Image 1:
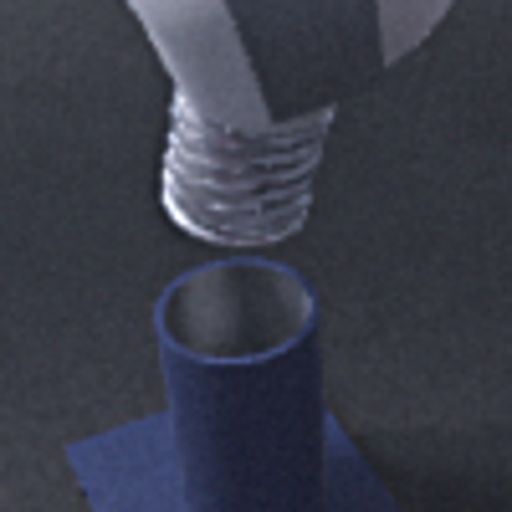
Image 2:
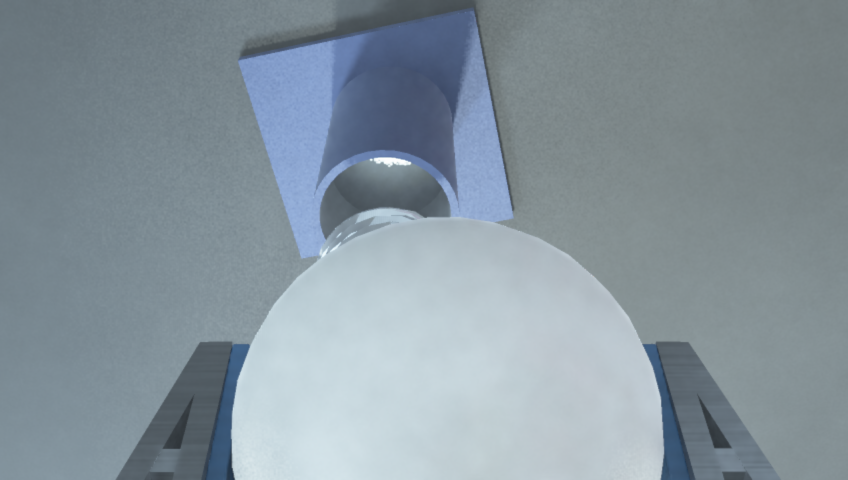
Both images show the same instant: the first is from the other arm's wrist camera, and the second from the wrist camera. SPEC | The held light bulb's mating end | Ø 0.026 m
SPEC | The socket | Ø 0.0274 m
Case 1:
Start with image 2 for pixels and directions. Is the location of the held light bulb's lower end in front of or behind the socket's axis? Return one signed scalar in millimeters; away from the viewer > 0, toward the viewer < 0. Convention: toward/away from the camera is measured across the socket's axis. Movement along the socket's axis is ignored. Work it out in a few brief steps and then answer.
Image 2: leading end at [383, 271], socket at [385, 218]
Image 1: leading end at [235, 200], socket at [236, 308]
Let g be the gap along the axis, d the offset away from image 2's camera, and s the offset to the right in image 2
s ≈ 0.2 mm
In image 2 it looks 9.8 mm out along the axis: 0.47 g + 0.88 d = 9.8
In image 1 it looks 18.8 mm out along the axis: 0.77 g - 0.03 d - 0.63 s = 18.8
Solving: g = 24.5 mm, d = -2.0 mm
=> -2.0

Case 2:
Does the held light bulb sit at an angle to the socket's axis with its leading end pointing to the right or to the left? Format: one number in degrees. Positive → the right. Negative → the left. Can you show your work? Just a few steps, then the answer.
Leading end at [383, 271]
50 mm back along its center line: [434, 398]
If it were straight, that would be at [371, 458]
The difference has a component of 58.6 px to the right
At about 7.32 px/mm, that's 58.6 / 7.32 = 8.0 mm
Its back end leans asin(8.0 / 50) = 9° that way, so its leading end points to the left
=> -9

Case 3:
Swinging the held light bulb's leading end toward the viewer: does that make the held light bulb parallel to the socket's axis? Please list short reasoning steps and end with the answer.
Leading end at [383, 271]
50 mm back along its center line: [434, 398]
If it were straight, that would be at [371, 458]
The difference has a component of 55.5 px toward the viewer
At about 5.67 px/mm, that's 55.5 / 5.67 = 9.8 mm
Its back end leans asin(9.8 / 50) = 11° that way, so its leading end points away from the viewer
=> Yes

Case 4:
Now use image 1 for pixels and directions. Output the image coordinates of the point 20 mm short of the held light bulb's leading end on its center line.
[251, 110]

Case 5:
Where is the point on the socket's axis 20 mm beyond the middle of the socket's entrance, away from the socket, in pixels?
[226, 221]

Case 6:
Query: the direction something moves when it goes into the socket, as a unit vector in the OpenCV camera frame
[0.02, 0.72, 0.70]

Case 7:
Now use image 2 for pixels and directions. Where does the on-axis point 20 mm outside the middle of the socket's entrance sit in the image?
[382, 267]

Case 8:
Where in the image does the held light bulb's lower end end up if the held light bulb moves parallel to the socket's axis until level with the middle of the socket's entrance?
[387, 210]

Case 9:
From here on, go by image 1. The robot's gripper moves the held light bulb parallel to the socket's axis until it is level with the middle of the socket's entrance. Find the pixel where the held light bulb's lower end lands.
[246, 308]
